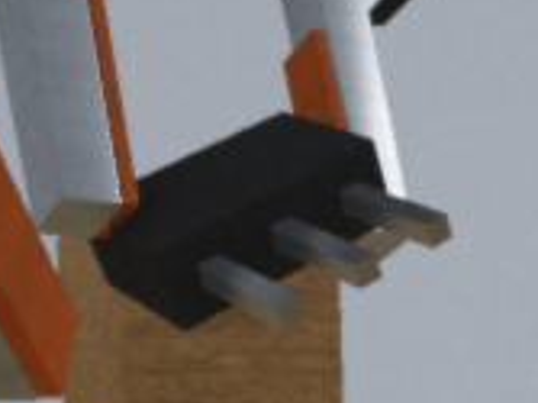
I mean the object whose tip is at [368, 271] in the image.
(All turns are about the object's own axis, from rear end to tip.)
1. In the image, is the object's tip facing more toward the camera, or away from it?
toward

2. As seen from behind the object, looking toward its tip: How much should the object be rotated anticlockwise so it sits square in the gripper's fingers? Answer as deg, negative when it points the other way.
30.8

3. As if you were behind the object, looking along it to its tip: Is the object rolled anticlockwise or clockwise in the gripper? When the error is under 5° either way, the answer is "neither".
clockwise

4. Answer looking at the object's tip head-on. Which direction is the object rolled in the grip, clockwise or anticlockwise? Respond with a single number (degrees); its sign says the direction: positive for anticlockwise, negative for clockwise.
30.8

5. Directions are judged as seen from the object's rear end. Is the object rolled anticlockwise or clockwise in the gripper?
clockwise
